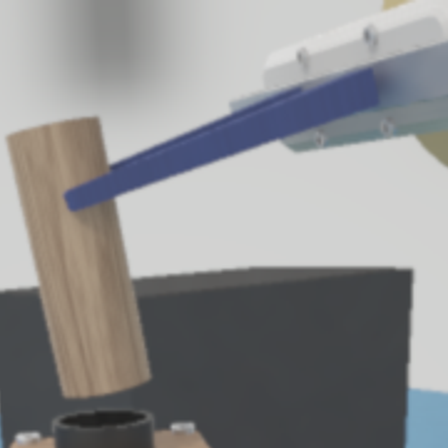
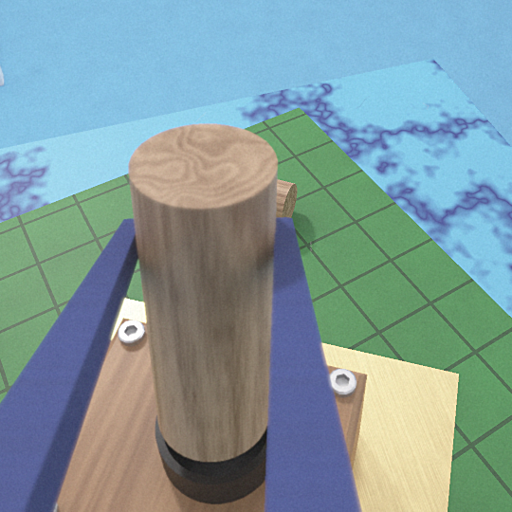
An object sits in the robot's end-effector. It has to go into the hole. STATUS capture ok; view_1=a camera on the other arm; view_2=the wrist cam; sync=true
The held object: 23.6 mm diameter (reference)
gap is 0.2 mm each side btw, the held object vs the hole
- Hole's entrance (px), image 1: (102, 418)
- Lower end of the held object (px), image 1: (107, 385)
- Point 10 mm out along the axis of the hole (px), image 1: (100, 381)
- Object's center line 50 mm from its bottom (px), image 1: (64, 185)
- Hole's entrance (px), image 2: (217, 420)
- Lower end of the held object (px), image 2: (214, 409)
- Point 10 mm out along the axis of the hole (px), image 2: (213, 398)
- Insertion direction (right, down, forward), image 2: [0.01, 0.75, 0.66]
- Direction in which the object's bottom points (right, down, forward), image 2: [-0.03, 0.83, 0.55]
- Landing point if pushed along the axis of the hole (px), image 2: (217, 428)
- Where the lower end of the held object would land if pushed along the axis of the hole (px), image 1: (109, 417)

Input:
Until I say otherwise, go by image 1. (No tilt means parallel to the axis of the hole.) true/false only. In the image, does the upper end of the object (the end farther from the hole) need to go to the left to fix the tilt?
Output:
false

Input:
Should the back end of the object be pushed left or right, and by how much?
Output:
Right, 8°

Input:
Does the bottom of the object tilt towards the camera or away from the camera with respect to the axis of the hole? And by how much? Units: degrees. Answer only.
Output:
0 degrees

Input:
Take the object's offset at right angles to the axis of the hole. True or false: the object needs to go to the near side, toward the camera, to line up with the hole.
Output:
True

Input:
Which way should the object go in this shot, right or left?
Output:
It should go left.

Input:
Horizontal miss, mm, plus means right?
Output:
2 mm
